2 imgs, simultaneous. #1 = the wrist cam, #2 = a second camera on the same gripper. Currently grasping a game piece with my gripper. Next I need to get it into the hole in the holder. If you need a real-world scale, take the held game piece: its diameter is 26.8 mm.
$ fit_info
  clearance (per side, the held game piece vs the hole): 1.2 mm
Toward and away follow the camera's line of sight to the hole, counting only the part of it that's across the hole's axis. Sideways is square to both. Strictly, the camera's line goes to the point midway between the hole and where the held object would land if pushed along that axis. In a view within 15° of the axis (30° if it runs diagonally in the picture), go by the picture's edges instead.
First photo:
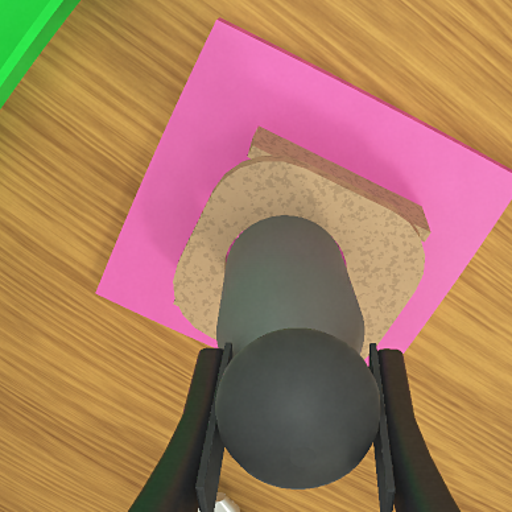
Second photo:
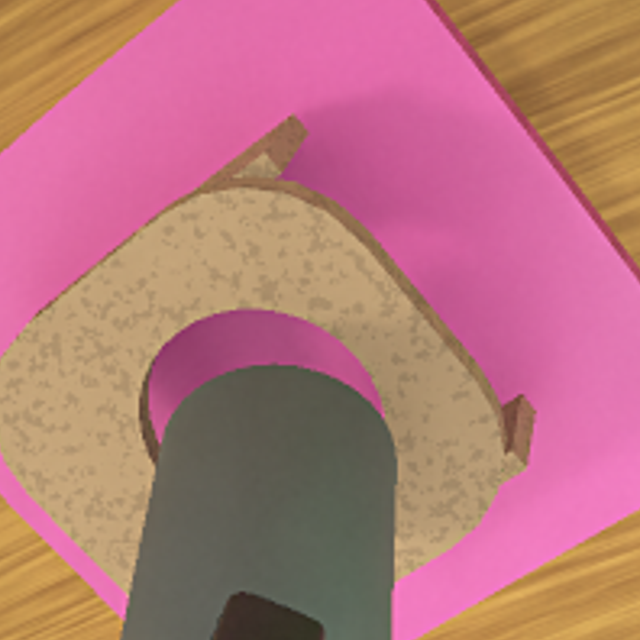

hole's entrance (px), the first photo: (285, 272)
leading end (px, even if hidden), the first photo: (284, 271)
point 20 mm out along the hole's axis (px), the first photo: (281, 321)
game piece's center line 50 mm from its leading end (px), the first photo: (295, 384)
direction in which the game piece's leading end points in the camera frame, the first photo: [-0.08, -0.20, 0.98]
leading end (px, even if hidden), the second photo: (278, 460)
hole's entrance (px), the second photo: (260, 425)
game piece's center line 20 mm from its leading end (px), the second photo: (264, 579)
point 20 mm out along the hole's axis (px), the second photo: (219, 514)
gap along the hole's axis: 5 mm
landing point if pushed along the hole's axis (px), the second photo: (287, 438)
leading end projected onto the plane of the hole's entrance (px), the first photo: (285, 260)
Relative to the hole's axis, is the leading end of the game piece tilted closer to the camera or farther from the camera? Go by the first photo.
farther
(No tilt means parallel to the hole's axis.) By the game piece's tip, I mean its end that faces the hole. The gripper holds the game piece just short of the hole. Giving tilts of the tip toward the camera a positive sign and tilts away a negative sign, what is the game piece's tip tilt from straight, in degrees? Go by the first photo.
-10°
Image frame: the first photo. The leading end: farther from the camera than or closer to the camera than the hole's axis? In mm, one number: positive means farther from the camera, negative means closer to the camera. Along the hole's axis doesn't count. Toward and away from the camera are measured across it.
-4
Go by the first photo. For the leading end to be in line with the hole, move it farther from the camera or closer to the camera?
farther
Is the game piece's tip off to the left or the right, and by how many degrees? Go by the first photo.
The left, 4°
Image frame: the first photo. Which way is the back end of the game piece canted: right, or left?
It's canted right.
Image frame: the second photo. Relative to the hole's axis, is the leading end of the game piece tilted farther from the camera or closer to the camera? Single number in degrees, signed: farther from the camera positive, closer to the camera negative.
-5
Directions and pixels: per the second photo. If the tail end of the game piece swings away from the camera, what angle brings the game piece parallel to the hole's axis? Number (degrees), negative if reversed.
-5
